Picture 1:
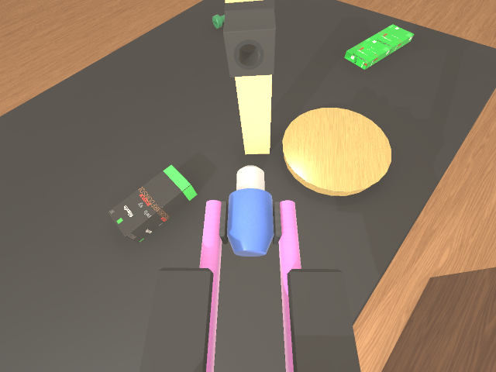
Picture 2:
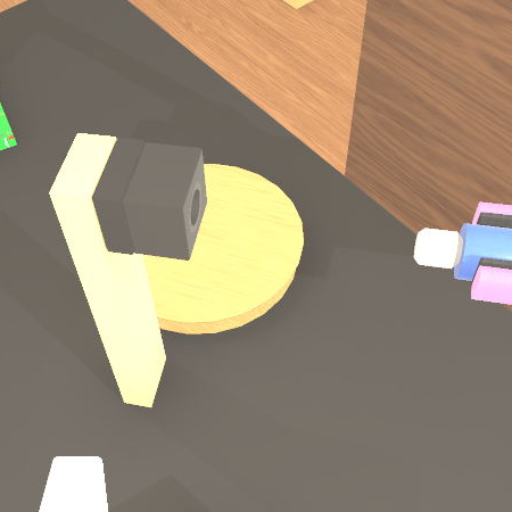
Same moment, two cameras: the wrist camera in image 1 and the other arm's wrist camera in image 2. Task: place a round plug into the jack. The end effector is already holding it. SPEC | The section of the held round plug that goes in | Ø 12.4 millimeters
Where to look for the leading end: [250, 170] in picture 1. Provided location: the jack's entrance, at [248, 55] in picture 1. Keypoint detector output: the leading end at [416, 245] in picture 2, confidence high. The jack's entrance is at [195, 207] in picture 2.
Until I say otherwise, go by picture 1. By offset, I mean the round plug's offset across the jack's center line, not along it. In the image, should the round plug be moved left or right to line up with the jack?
Left
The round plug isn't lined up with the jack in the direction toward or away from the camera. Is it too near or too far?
Too far
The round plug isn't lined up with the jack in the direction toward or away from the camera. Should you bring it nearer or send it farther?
Nearer
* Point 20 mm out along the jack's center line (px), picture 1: [248, 77]
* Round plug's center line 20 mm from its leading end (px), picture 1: [250, 211]
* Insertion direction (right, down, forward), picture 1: [0.01, -0.88, 0.47]
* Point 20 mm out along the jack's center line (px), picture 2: [251, 214]
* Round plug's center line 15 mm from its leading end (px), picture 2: [463, 251]
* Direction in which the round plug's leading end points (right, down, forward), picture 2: [-0.97, -0.15, 0.21]
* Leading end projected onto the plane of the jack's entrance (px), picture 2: [197, 218]
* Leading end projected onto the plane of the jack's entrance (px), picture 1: [251, 66]
